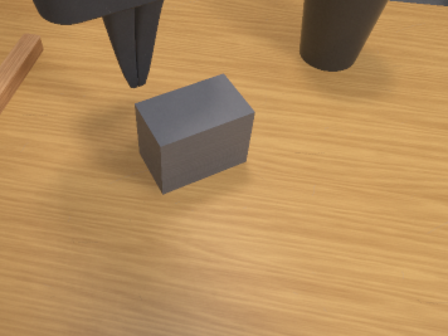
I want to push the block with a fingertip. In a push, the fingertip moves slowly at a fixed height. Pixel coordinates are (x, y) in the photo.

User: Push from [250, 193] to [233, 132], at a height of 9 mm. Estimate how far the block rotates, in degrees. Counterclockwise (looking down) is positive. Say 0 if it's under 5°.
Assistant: 37
